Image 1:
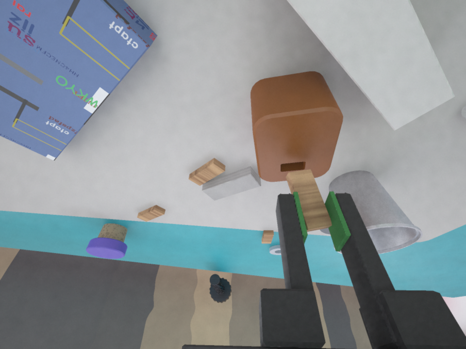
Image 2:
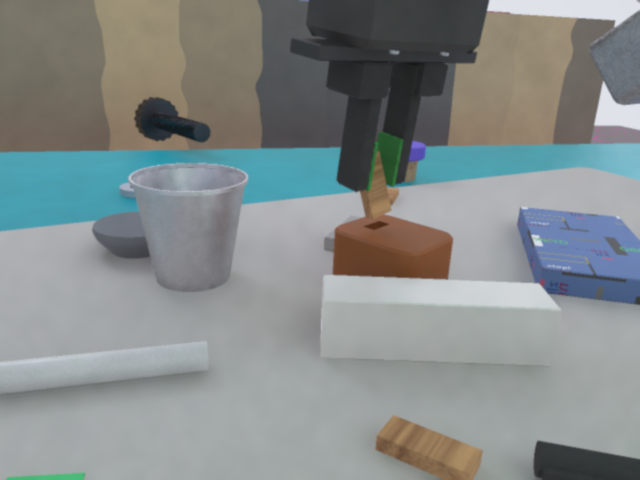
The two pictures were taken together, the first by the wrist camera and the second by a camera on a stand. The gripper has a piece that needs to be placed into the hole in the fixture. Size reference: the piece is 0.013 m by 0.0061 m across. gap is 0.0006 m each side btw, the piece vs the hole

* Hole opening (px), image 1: (292, 166)
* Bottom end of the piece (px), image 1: (298, 173)
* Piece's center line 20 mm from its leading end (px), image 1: (310, 207)
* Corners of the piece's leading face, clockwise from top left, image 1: (288, 172), (311, 169), (307, 174), (285, 177)
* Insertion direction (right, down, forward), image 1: [0.01, -0.78, 0.63]
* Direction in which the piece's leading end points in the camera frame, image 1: [-0.19, -0.87, 0.45]
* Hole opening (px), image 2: (376, 225)
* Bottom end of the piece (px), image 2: (378, 214)
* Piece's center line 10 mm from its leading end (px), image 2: (374, 195)
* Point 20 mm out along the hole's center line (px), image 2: (379, 187)
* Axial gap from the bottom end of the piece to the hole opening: 6.8 mm
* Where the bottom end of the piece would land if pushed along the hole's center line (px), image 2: (377, 227)
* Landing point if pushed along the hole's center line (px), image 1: (296, 164)
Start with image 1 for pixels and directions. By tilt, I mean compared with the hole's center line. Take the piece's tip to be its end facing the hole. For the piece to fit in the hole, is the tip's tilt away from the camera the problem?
No
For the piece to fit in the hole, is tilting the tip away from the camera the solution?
Yes
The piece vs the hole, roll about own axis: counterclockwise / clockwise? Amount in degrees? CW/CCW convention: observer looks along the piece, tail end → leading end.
13 degrees clockwise
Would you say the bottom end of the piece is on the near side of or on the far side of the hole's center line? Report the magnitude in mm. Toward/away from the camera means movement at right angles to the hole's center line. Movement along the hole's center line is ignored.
1.7 mm to the near side
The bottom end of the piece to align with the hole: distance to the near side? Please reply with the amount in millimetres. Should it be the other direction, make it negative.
-1.7
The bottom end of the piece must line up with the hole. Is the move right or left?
Left
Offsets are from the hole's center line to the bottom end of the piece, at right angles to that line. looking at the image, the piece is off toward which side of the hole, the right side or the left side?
the right side
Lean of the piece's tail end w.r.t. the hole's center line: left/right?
Right
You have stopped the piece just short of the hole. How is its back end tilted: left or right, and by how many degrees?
Right, 7°
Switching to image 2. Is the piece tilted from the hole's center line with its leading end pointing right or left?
Right
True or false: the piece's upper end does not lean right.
true
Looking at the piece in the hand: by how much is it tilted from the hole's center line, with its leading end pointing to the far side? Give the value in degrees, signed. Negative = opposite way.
0
